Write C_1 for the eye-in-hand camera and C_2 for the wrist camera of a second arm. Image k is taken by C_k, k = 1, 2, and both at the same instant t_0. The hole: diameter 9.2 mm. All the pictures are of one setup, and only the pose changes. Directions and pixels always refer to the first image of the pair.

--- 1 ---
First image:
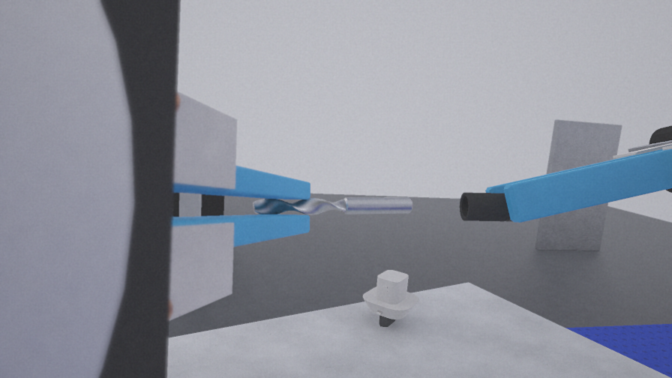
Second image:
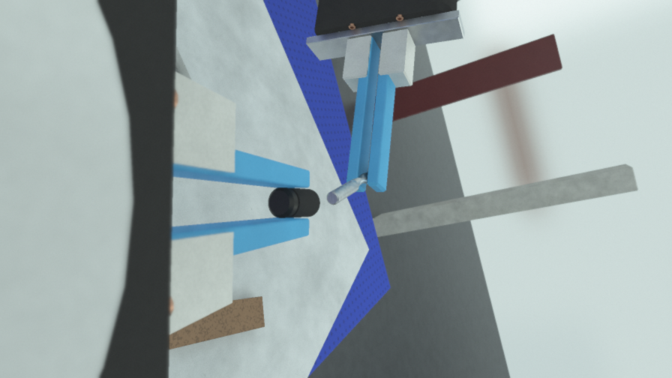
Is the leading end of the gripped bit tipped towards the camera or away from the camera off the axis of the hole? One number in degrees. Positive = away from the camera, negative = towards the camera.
15

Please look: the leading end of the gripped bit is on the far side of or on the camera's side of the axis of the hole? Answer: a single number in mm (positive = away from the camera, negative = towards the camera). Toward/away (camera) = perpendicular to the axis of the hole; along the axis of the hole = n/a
-2
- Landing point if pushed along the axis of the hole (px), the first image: (466, 206)
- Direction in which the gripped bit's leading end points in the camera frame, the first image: [0.95, 0.00, 0.30]

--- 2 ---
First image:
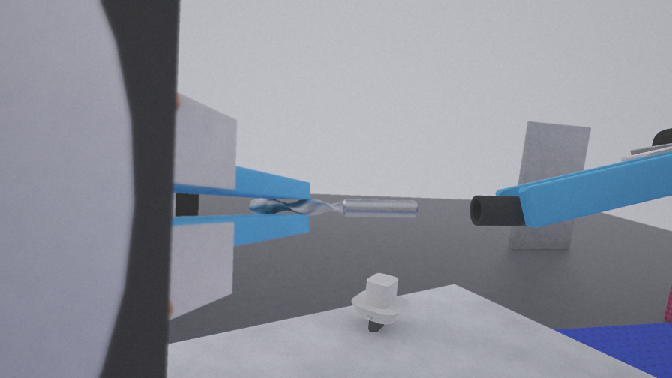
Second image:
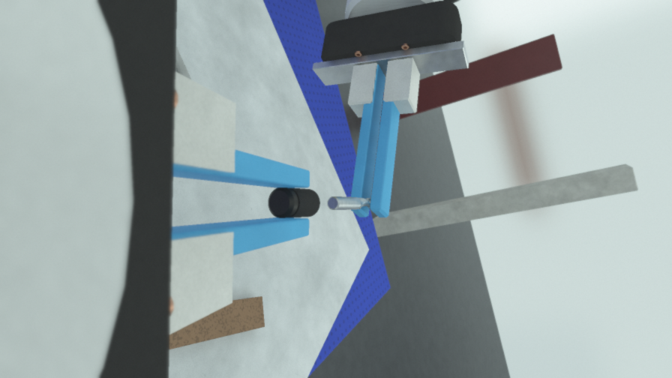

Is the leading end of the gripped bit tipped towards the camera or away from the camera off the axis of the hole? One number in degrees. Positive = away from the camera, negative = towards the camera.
0

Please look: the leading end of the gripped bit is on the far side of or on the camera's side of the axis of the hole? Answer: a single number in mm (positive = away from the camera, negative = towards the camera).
0
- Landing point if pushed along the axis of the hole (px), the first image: (475, 210)
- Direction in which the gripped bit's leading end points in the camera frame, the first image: [0.99, 0.02, 0.10]

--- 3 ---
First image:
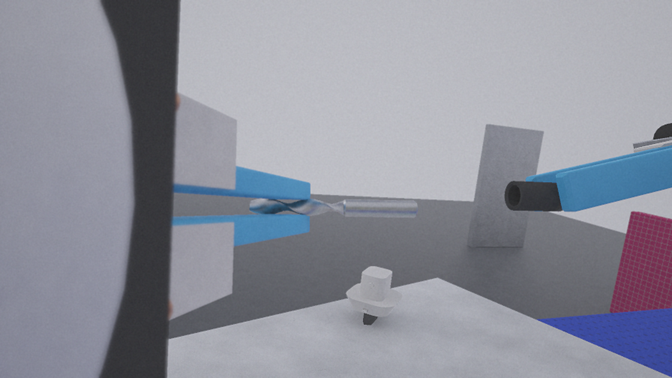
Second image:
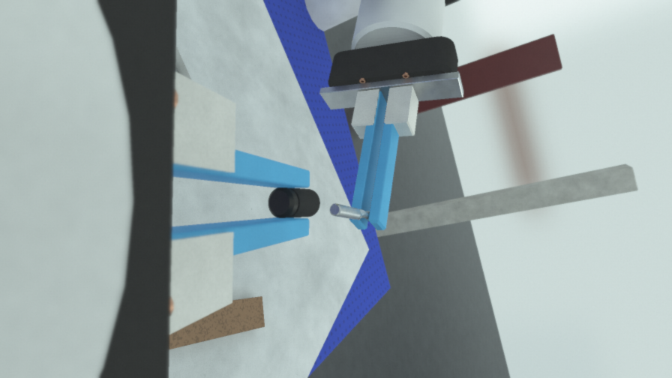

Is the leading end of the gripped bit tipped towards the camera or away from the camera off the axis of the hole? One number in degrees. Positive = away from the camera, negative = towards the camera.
-5

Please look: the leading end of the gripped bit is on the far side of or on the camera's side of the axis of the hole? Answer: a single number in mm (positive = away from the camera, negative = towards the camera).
3
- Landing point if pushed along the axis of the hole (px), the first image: (508, 211)
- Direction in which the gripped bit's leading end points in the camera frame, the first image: [0.99, 0.02, 0.10]

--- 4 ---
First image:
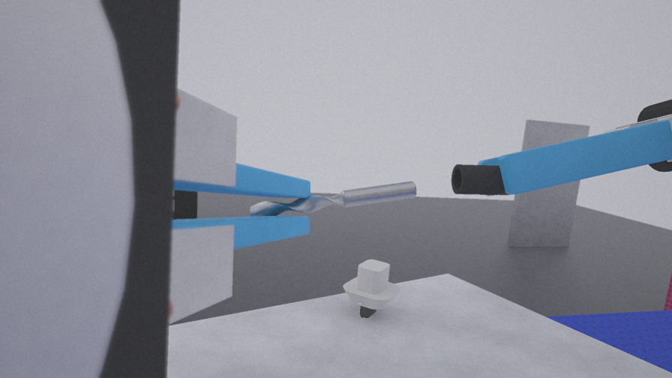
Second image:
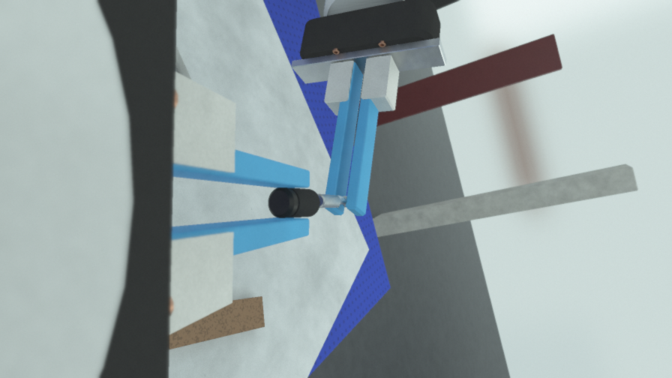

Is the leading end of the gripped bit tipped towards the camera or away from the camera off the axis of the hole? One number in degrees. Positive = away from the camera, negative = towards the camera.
0

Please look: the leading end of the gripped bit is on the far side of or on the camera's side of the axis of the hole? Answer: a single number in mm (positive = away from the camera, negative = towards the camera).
-1
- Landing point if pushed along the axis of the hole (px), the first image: (457, 190)
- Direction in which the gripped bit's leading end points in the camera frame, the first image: [0.99, -0.14, 0.11]

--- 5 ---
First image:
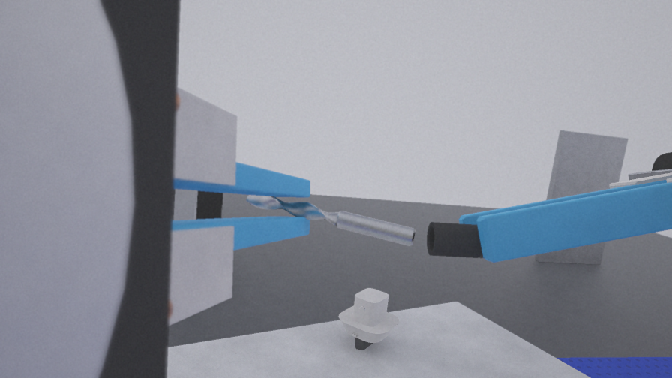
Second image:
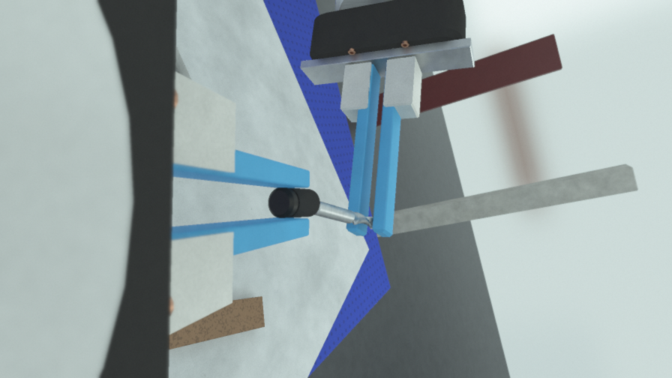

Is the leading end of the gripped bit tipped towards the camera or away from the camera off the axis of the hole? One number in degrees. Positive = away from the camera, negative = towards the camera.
-9

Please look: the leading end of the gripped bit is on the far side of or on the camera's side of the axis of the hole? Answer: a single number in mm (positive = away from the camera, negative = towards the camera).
2
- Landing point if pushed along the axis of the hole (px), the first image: (429, 238)
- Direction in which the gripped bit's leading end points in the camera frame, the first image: [0.96, 0.23, -0.14]
